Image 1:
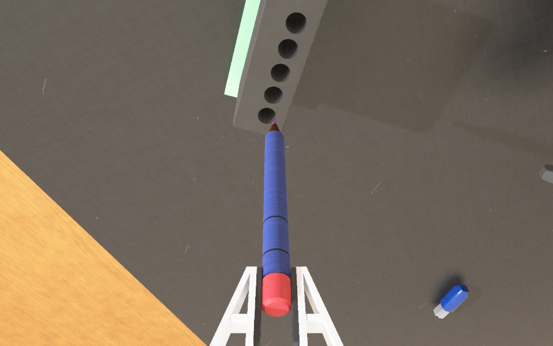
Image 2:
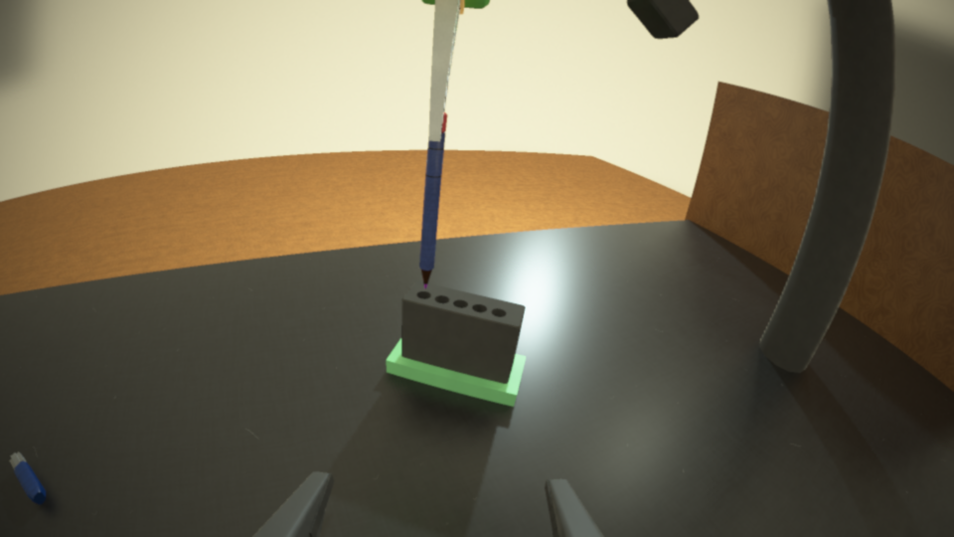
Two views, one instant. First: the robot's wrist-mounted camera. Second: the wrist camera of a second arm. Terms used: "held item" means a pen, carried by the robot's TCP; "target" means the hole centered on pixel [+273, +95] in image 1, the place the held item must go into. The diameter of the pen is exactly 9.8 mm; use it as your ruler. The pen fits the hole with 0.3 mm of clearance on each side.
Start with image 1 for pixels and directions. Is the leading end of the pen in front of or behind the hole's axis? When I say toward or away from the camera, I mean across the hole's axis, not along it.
Behind
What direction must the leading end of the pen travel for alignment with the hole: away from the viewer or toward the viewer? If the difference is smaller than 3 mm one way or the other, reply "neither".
Toward
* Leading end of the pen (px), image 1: [274, 121]
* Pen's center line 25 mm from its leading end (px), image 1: [274, 147]
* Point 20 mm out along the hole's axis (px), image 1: [273, 113]
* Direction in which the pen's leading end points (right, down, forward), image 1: [-0.01, -0.61, 0.79]
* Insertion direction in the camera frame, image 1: [0.00, -0.61, 0.79]
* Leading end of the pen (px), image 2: [425, 288]
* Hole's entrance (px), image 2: [442, 299]
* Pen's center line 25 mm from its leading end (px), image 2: [427, 255]
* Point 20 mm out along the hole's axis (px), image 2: [444, 273]
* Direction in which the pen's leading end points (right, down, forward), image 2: [-0.12, 0.88, 0.47]
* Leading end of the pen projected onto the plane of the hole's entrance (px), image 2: [424, 298]
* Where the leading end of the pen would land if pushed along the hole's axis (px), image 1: [274, 114]
